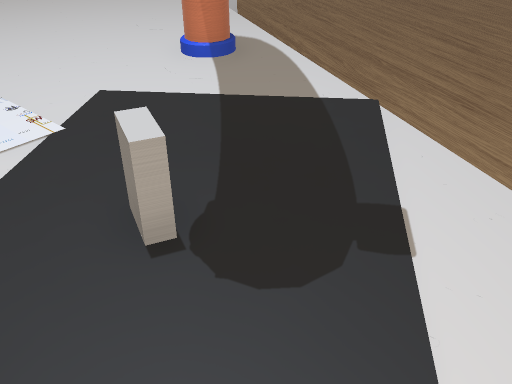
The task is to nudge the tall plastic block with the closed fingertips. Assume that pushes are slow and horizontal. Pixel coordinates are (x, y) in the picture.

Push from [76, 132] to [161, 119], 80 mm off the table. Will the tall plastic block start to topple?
Yes
